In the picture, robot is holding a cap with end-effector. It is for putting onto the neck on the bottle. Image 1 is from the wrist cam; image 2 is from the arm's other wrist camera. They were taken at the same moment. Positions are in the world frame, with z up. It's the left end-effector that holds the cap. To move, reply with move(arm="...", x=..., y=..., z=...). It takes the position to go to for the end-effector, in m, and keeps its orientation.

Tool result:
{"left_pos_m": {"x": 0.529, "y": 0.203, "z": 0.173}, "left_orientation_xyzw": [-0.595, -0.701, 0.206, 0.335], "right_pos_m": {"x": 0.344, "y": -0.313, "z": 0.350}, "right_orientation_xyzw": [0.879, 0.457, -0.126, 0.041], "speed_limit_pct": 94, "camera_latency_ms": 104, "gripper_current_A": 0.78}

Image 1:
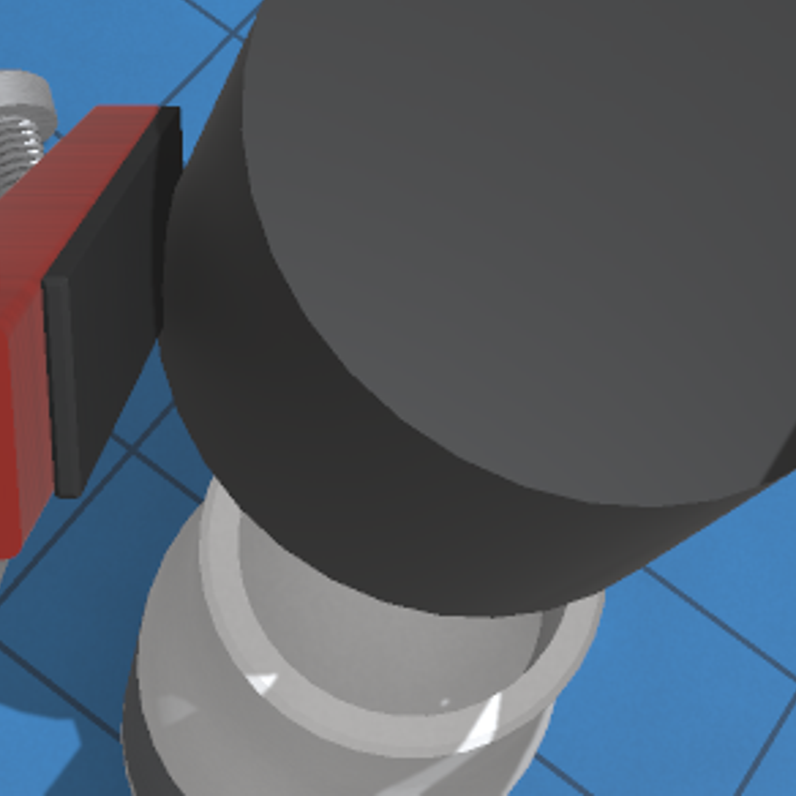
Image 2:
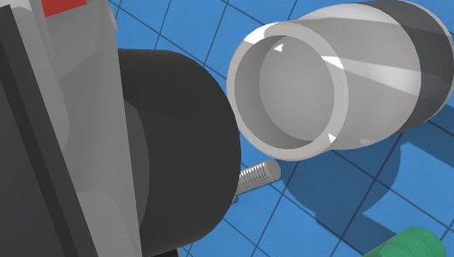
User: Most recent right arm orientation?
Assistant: [0.879, 0.457, -0.126, 0.041]

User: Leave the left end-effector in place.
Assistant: move(arm="left", x=0.529, y=0.203, z=0.173)
